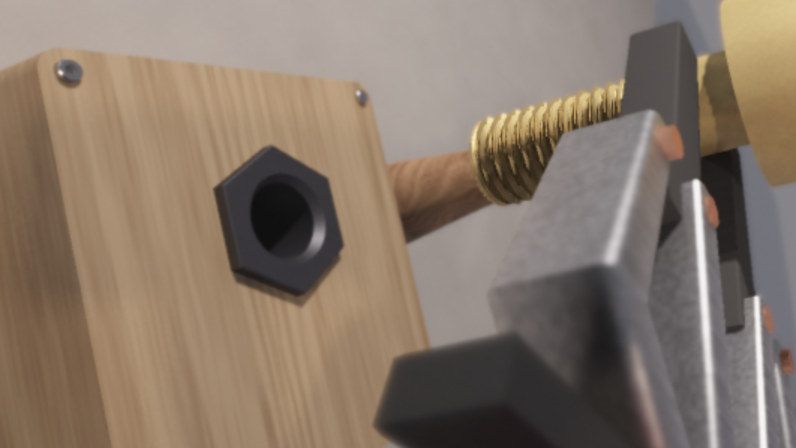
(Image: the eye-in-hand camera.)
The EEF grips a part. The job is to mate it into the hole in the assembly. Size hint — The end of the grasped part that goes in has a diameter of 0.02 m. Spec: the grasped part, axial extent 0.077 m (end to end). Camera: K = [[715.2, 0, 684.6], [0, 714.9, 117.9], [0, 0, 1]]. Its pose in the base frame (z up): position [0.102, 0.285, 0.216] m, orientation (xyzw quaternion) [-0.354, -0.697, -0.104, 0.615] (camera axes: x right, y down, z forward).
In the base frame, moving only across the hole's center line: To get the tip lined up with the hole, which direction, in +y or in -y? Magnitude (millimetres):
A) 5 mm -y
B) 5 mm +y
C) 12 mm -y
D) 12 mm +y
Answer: D
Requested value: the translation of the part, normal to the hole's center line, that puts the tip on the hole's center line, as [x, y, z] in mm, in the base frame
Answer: [-21.1, 11.7, 0.0]
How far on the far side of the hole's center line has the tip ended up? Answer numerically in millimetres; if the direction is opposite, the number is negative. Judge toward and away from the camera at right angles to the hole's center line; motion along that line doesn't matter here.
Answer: -24
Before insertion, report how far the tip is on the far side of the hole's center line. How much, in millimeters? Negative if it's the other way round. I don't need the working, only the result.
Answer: -24
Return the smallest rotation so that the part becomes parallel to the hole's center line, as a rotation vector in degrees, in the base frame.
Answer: [2, -2, 0]
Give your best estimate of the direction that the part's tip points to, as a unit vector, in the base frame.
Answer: [-0.03, -0.03, -1.00]
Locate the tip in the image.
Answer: (493, 163)
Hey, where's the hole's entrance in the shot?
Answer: (289, 218)
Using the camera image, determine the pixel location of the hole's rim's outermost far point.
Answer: (317, 209)
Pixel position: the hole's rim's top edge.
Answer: (277, 181)
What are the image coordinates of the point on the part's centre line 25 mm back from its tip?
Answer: (598, 134)
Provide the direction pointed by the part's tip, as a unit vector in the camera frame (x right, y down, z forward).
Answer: [-0.94, 0.25, 0.23]
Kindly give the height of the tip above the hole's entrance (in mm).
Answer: 76
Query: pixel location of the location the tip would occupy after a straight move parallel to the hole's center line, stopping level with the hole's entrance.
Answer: (218, 251)
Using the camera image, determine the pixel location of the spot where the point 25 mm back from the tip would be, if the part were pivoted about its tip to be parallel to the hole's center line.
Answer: (597, 130)
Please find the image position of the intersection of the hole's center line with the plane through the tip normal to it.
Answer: (535, 139)
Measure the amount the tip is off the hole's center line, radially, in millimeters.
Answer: 24
